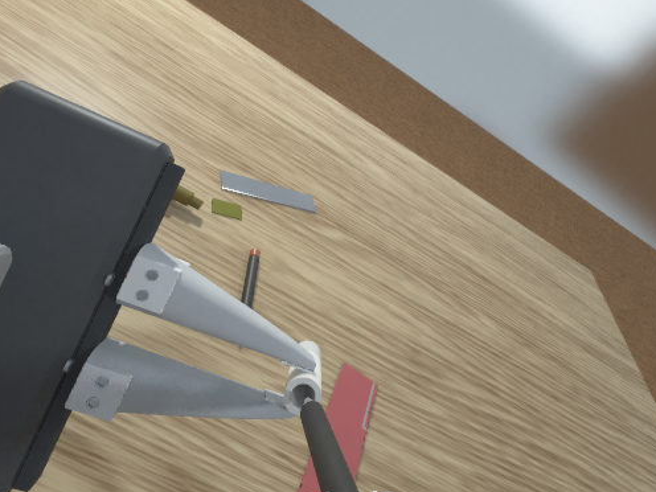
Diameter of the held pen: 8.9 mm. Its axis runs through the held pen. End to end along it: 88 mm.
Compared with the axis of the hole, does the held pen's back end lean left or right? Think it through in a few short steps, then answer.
Leading end at [306, 397]
50 mm back along its center line: [327, 458]
If it were straight, that would be at [301, 461]
The difference has a component of 26.0 px right
At about 3.41 px/mm, that's 26.0 / 3.41 = 7.6 mm
Its back end leans asin(7.6 / 50) = 9° that way, so its leading end points left
Answer: right
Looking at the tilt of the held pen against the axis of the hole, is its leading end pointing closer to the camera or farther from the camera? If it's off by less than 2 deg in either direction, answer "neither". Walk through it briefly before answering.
Leading end at [306, 397]
50 mm back along its center line: [327, 458]
If it were straight, that would be at [301, 461]
The difference has a component of 3.7 px closer to the camera
At about 3.54 px/mm, that's 3.7 / 3.54 = 1.0 mm
Its back end leans asin(1.0 / 50) = 1° that way, so its leading end points farther from the camera
Answer: neither
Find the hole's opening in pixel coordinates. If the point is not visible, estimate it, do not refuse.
[302, 396]
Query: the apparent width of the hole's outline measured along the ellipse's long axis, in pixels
25
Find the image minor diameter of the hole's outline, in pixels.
24
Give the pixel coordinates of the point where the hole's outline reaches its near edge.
[303, 384]
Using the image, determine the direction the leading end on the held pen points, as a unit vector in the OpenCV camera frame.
[-0.24, 0.07, 0.97]
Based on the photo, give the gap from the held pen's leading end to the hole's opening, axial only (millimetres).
0.2
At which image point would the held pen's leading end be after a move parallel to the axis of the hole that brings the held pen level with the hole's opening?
[306, 397]
